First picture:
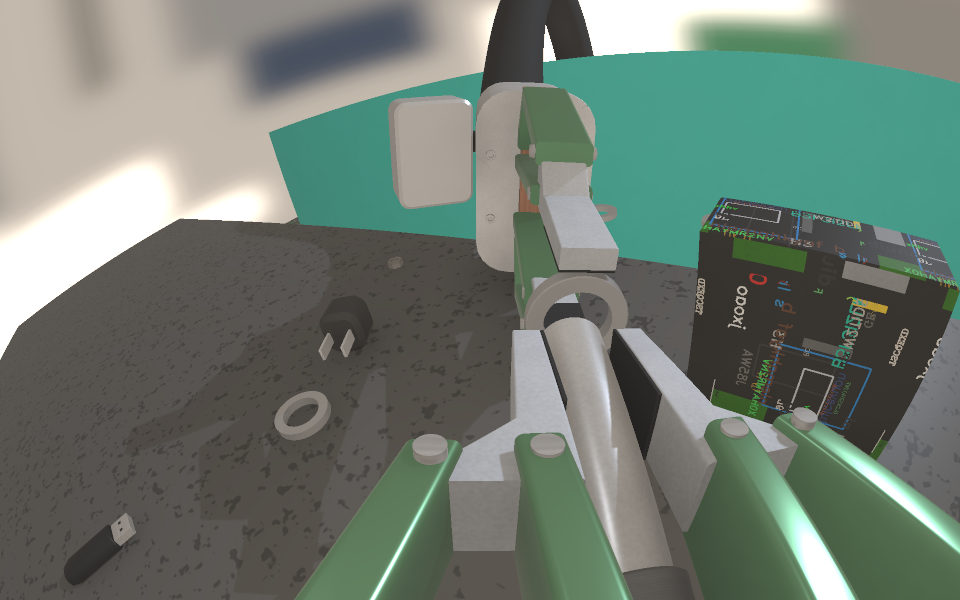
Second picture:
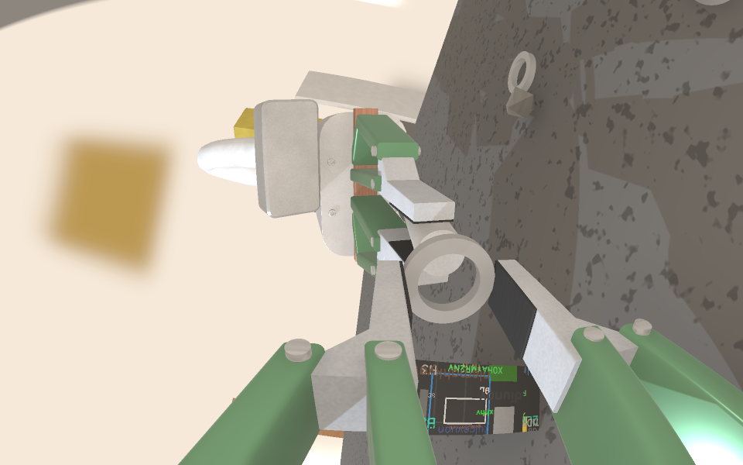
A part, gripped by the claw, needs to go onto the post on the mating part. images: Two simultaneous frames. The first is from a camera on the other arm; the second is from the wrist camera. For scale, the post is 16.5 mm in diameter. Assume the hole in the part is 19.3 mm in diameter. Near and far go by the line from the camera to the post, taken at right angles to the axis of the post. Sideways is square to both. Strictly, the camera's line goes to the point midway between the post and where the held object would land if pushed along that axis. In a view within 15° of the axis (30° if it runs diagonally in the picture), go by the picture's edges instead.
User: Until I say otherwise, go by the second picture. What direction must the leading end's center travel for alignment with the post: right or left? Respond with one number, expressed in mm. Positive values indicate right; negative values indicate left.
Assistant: 1.6
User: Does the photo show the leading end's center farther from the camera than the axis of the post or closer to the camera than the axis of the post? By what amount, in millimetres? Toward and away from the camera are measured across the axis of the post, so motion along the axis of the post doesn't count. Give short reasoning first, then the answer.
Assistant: The second picture: leading end at (446, 277), post at (441, 253)
The first picture: leading end at (578, 322), post at (569, 343)
Let g be the gap along the axis, d the offset away from the second picture's camera, and s the offset to the right in the second picture
s ≈ -1.6 mm
In the second picture it looks 7.3 mm out along the axis: 0.43 g + 0.9 d + 0.02 s = 7.3
In the first picture it looks 4.9 mm out along the axis: 0.66 g - 0.55 d - 0.52 s = 4.9
Solving: g = 9.3 mm, d = 3.7 mm
Answer: 3.7 mm farther
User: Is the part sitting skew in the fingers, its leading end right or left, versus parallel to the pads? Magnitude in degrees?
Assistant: 1° left
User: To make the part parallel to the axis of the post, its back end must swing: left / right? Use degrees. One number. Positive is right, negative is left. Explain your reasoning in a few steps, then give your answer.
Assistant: Leading end at (446, 277)
10 mm back along its center line: (453, 293)
If it were straight, that would be at (453, 293)
The difference has a component of 0.3 px right
At about 3.54 px/mm, that's 0.3 / 3.54 = 0.1 mm
Its back end leans asin(0.1 / 10) = 1° that way, so its leading end points left
Answer: -1
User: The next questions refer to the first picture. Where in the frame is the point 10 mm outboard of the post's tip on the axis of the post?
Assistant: (563, 320)
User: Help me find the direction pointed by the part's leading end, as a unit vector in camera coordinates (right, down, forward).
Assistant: [0.00, 0.54, -0.84]
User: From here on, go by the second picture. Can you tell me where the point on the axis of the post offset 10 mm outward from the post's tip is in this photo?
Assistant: (447, 266)
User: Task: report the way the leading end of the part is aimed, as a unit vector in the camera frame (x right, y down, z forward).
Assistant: [0.00, -0.33, 0.95]
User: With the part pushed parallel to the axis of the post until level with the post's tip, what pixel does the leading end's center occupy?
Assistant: (441, 264)
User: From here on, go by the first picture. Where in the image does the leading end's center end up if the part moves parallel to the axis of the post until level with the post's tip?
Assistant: (585, 344)
